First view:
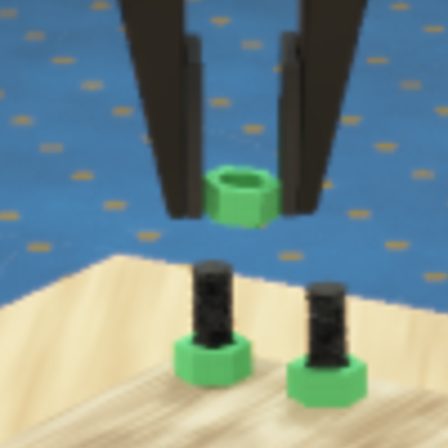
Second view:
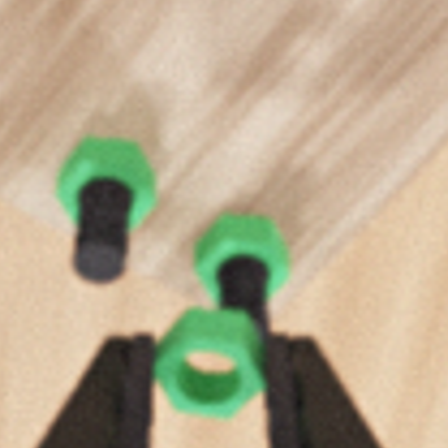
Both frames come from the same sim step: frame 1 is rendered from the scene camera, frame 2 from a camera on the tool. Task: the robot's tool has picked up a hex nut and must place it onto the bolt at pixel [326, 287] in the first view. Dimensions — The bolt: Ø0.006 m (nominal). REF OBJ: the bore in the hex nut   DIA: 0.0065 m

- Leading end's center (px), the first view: [239, 214]
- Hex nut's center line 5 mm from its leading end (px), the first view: [242, 180]
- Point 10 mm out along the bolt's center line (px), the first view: [326, 217]
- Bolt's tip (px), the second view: [99, 265]
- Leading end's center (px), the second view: [213, 345]
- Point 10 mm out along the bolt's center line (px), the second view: [92, 331]
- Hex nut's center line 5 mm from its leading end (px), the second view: [207, 378]
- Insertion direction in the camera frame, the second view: [-0.02, -0.58, 0.82]
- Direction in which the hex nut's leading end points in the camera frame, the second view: [0.09, -0.52, 0.85]
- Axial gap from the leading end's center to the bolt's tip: 10.2 mm
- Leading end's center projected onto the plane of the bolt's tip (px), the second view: [213, 277]
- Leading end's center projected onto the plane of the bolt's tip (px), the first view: [240, 285]
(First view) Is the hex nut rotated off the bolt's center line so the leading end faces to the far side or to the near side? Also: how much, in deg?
Far side, 4°
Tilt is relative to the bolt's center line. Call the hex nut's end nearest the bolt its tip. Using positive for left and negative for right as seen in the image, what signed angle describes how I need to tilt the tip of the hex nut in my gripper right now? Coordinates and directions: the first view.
-6°
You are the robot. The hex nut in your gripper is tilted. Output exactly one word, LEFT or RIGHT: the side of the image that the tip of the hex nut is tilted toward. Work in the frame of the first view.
LEFT
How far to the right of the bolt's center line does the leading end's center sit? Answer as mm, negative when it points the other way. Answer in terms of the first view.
-11.8
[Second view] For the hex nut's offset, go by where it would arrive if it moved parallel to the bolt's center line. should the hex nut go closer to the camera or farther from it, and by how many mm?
closer to the camera, 1.0 mm
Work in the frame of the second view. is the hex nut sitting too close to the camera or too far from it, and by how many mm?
too far from the camera, 1.0 mm
